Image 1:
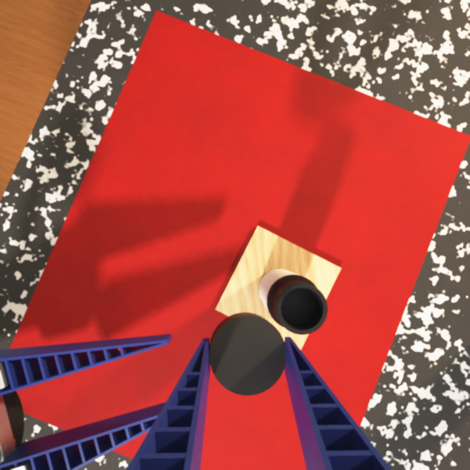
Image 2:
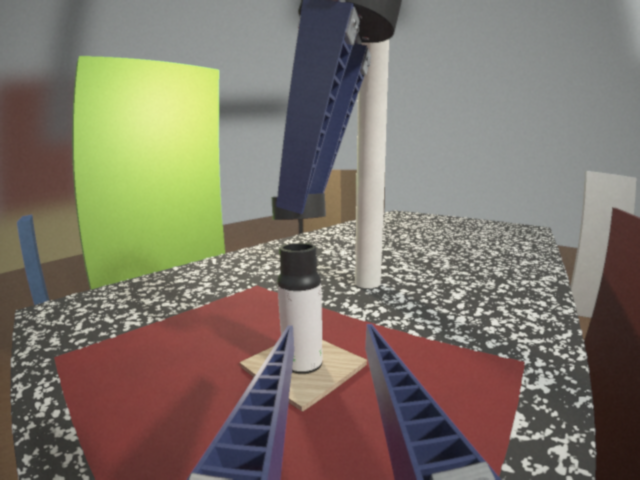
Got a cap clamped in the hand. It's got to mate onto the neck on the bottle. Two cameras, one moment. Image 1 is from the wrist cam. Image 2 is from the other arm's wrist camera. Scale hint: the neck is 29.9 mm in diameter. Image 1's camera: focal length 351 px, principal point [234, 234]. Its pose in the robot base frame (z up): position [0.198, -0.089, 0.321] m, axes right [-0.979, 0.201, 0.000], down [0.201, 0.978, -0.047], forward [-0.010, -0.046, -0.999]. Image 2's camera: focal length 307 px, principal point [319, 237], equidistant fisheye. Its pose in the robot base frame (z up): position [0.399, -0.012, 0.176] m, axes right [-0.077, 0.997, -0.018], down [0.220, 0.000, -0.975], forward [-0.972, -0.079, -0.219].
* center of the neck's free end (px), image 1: [302, 308]
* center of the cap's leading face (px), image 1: [244, 348]
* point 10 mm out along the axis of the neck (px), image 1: [305, 311]
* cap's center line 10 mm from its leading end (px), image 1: [247, 352]
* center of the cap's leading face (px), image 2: [299, 217]
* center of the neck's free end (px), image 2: [297, 246]
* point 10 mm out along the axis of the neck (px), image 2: [297, 234]
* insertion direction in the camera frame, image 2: [0.02, 0.98, 0.22]
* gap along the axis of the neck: 29.0 mm
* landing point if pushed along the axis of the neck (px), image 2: [300, 260]
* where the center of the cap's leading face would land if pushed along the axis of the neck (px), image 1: [243, 334]
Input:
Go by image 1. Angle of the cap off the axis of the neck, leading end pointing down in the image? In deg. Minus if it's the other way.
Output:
4
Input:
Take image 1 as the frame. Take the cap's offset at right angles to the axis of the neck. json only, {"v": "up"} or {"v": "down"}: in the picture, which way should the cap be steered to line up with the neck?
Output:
{"v": "up"}
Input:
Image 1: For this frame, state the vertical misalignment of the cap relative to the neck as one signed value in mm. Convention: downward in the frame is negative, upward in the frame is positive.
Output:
-14.6 mm
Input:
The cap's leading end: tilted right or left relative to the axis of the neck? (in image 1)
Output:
left
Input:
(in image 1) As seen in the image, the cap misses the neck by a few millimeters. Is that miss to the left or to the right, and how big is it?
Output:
To the left, 34.0 mm
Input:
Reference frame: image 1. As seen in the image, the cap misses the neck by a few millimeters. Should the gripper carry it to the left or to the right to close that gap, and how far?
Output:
To the right, 34.0 mm
